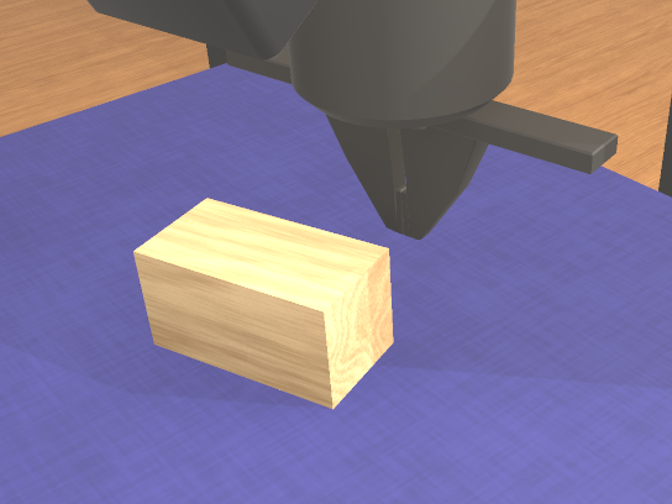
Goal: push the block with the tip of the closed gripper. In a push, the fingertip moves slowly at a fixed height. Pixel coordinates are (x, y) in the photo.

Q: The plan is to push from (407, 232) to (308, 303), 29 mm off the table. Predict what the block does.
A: It slides, and turns clockwise by about 40° (seen from above).
